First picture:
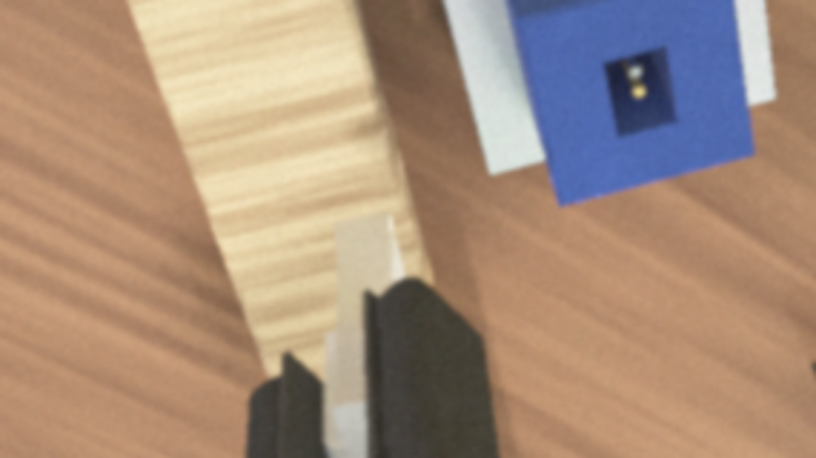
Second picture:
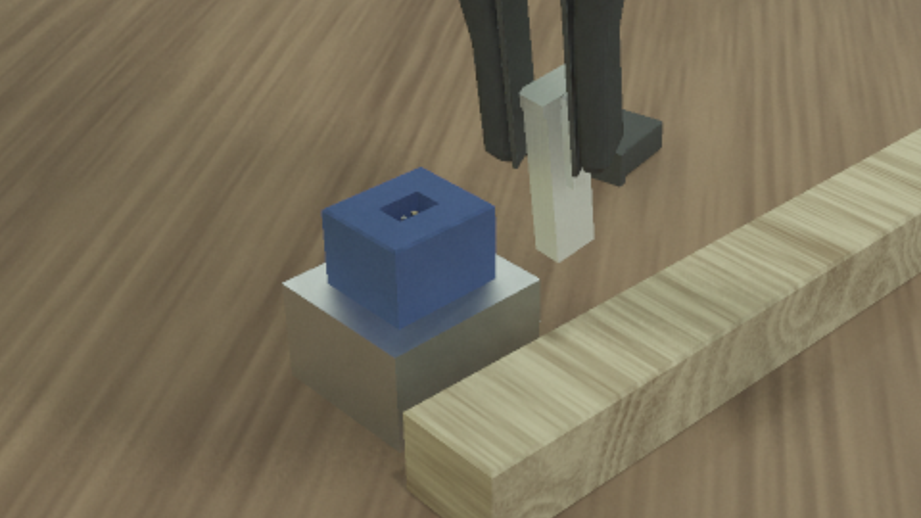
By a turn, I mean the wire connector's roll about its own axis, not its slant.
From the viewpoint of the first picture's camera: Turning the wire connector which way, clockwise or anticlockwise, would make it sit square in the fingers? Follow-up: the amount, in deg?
29° anticlockwise

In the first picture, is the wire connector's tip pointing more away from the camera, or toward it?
Away
